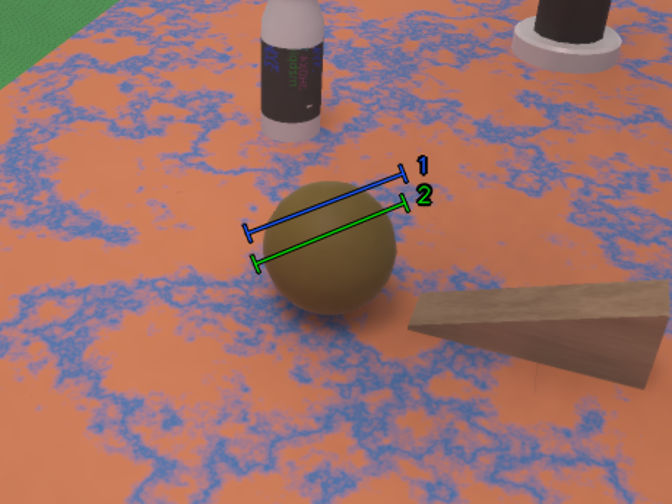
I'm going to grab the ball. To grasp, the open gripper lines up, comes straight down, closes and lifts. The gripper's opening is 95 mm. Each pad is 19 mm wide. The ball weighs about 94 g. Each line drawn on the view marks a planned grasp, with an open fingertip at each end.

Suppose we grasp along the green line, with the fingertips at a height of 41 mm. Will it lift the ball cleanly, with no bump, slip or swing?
Yes
